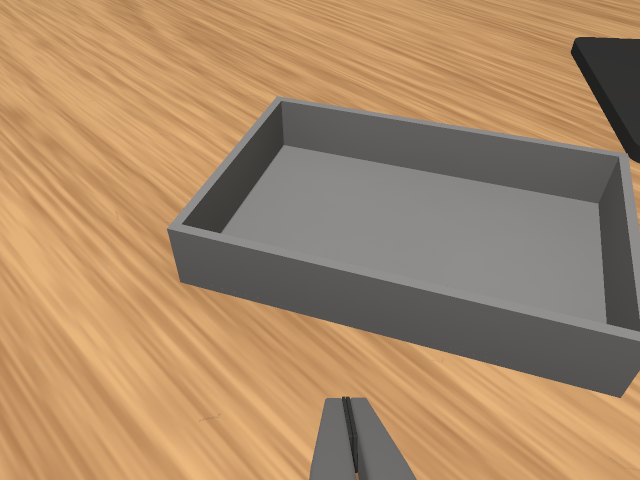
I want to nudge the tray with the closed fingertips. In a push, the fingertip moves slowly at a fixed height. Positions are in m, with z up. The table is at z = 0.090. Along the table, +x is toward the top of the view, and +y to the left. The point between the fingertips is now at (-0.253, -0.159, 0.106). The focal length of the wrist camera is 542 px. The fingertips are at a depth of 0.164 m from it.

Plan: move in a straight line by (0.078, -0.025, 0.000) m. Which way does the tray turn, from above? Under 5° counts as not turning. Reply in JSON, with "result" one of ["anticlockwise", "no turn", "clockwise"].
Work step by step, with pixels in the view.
The push goes from (345, 411) to (400, 239).
In the view, it goes mostly up.
The center of mass is at (411, 225). Projected to the push's height, it's at (413, 213).
The push's line passes through the center of mass.
Pushing up, through the center of mass, slides it with almost no turn.
Answer: {"result": "no turn"}
